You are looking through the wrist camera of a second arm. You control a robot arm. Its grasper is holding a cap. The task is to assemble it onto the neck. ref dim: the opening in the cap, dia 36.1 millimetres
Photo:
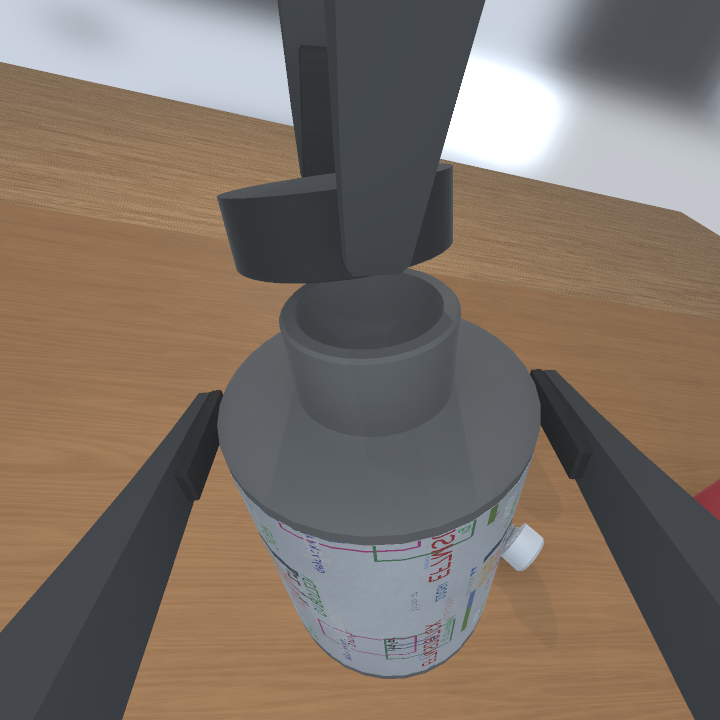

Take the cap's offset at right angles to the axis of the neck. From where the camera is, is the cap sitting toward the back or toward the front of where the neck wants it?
back
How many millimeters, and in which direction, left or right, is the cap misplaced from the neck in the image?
3.7 mm, left
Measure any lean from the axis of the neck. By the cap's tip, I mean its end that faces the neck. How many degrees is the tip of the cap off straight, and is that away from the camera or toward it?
11°, toward the camera
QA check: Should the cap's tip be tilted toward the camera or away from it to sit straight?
The tip should be tilted 11° away from the camera.
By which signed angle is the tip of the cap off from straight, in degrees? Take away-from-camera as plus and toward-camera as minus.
-11°
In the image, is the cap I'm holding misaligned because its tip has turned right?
Yes
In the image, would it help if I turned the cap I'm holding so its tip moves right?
No
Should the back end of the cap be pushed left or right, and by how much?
Right, 2°
